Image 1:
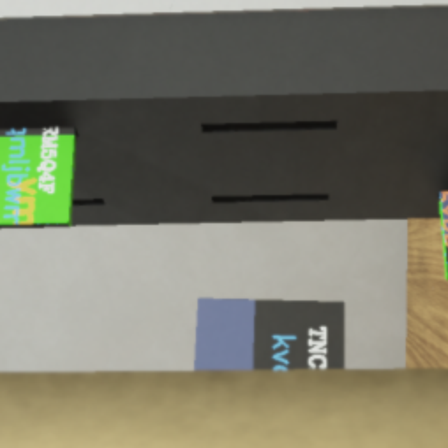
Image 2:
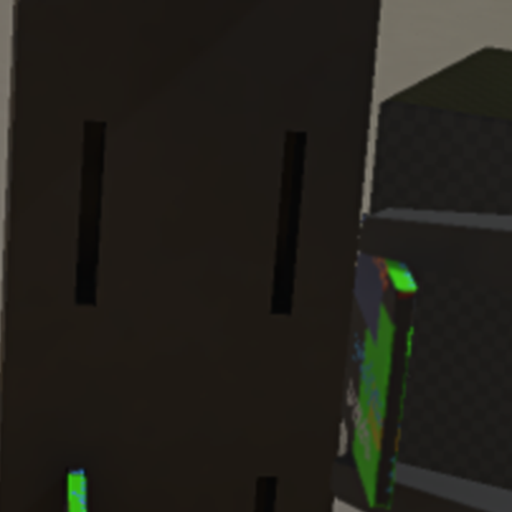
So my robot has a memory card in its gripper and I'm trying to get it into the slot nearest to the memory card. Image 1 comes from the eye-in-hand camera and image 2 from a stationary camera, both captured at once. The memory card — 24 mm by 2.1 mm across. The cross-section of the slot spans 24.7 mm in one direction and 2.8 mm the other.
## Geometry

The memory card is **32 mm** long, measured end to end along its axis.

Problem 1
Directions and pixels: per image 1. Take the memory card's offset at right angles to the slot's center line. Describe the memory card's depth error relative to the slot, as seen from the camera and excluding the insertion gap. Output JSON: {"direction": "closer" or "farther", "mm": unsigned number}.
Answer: {"direction": "closer", "mm": 4.9}

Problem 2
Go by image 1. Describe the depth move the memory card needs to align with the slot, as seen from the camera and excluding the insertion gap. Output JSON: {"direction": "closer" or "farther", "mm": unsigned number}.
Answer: {"direction": "farther", "mm": 4.9}

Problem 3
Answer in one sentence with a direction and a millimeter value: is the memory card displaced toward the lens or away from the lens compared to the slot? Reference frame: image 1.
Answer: It is displaced 4.9 mm toward the lens.

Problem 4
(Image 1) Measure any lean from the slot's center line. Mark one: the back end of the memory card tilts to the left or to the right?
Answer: left
